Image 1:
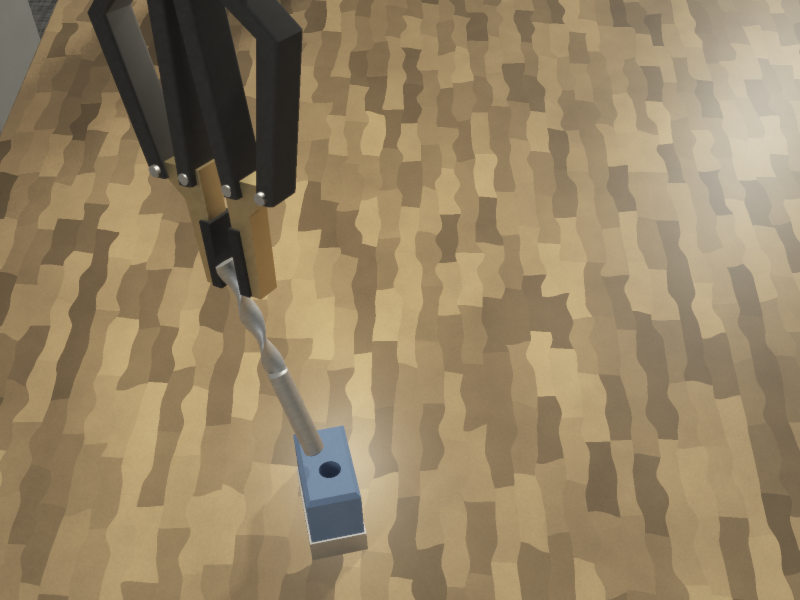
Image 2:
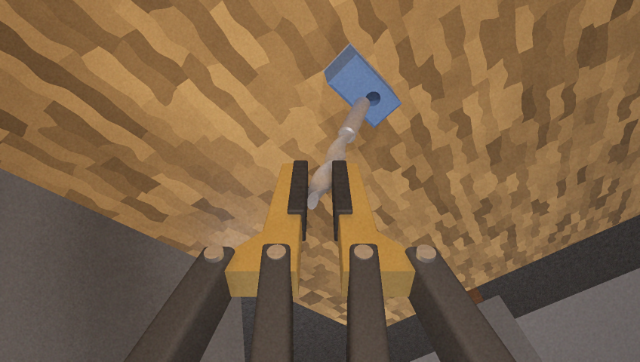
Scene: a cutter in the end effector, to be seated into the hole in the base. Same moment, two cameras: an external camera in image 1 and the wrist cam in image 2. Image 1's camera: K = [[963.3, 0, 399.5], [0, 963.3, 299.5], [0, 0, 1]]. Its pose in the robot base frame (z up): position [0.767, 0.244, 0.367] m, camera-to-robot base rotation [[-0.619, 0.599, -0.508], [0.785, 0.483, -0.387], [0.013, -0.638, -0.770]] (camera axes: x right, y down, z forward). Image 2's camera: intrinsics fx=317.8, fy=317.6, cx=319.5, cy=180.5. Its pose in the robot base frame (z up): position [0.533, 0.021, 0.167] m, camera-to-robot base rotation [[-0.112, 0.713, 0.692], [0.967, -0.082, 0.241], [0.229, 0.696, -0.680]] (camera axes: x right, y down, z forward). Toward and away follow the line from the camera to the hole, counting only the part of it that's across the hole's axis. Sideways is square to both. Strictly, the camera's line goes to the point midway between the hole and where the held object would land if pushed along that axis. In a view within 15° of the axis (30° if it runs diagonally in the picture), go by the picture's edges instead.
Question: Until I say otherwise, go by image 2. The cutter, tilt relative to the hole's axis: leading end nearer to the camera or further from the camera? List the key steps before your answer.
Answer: Leading end at [362, 103]
50 mm back along its center line: [341, 145]
If it were straight, that would be at [383, 148]
The difference has a component of 17.6 px nearer to the camera
At about 1.89 px/mm, that's 17.6 / 1.89 = 9.3 mm
Its rear end leans asin(9.3 / 50) = 11° that way, so its leading end points further from the camera
=> further
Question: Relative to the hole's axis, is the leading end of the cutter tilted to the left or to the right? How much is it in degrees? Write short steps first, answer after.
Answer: Leading end at [362, 103]
50 mm back along its center line: [341, 145]
If it were straight, that would be at [383, 148]
The difference has a component of 36.3 px to the left
At about 2.26 px/mm, that's 36.3 / 2.26 = 16.1 mm
Its rear end leans asin(16.1 / 50) = 19° that way, so its leading end points to the right
=> 19° right
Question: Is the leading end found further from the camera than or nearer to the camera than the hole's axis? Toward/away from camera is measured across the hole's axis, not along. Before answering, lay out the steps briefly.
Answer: Image 2: leading end at [362, 103], hole at [372, 99]
Image 1: leading end at [315, 450], hole at [329, 469]
Let g be the gap along the axis, d the offset away from image 2's camera, and s the offset to the right in image 2
s ≈ -6.1 mm
In image 2 it looks -0.7 mm out along the axis: 0.44 g + 0.9 d + 0.03 s = -0.7
In image 1 it looks 8.3 mm out along the axis: 0.67 g - 0.72 d - 0.15 s = 8.3
Solving: g = 6.8 mm, d = -3.9 mm
=> nearer
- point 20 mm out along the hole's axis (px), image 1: [325, 435]
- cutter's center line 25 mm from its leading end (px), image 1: [291, 402]
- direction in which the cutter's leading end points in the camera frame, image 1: [0.34, 0.85, 0.40]
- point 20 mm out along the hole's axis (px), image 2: [380, 113]
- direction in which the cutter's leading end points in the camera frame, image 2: [0.30, -0.57, 0.77]
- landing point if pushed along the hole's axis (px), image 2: [360, 98]
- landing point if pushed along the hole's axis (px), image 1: [316, 462]
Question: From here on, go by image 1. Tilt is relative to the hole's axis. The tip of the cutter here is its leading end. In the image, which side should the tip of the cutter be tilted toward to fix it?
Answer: Left
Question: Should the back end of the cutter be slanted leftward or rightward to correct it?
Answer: It should be slanted rightward.
